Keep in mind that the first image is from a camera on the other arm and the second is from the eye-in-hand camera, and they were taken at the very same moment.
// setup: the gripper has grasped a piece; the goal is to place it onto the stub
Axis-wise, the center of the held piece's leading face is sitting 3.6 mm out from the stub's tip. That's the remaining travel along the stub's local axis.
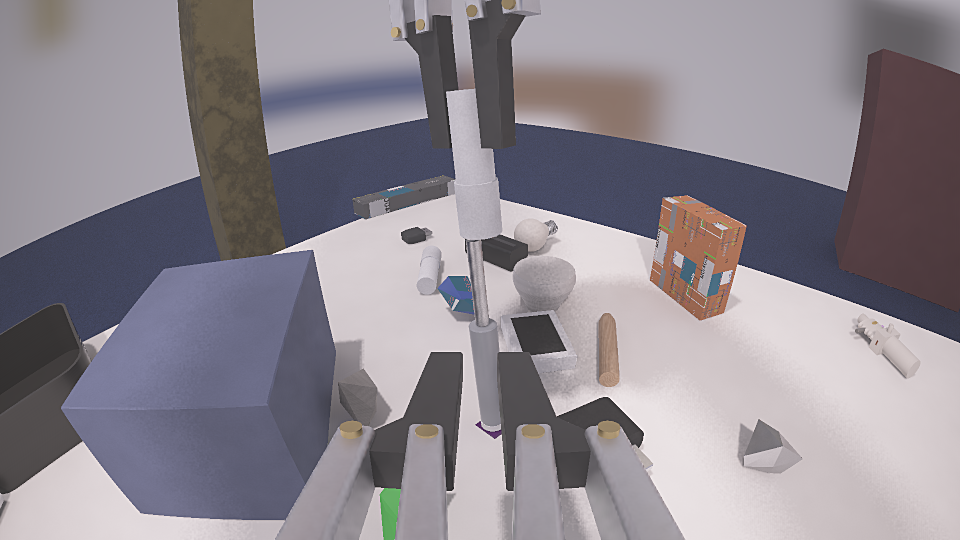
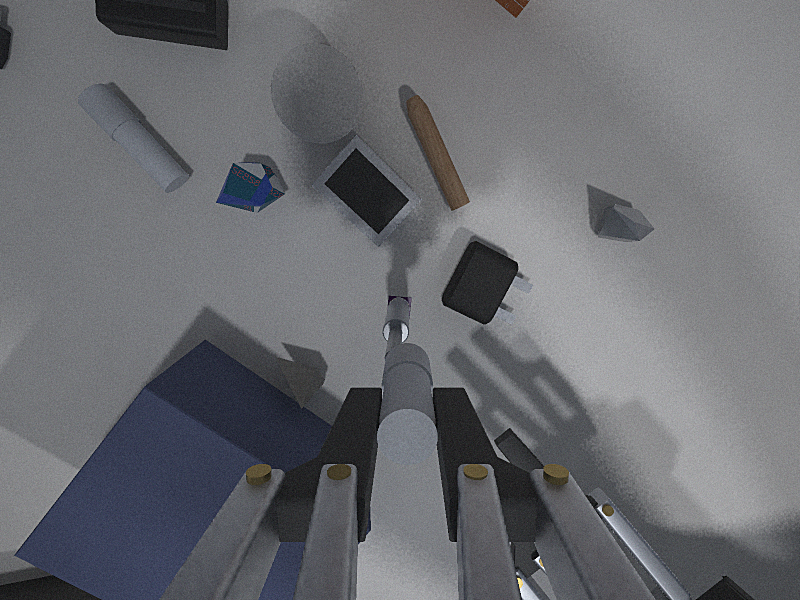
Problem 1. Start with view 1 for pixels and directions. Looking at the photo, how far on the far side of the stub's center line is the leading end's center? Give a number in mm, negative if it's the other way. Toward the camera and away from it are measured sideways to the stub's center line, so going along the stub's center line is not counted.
-5

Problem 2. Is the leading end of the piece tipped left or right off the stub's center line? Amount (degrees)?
0°

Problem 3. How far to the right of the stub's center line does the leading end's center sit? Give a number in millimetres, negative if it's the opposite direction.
4

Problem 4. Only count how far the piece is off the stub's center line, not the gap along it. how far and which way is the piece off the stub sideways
4 mm right
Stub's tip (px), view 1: (473, 238)
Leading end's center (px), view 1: (481, 232)
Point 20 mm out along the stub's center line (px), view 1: (468, 191)
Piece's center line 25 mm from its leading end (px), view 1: (475, 172)
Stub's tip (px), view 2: (392, 358)
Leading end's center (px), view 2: (407, 364)
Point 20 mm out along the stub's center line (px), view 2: (390, 376)
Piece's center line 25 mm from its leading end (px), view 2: (407, 388)
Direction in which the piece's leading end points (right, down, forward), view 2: [0.00, -0.19, 0.98]
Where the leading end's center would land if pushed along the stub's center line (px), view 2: (407, 361)
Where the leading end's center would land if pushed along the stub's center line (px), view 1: (482, 241)
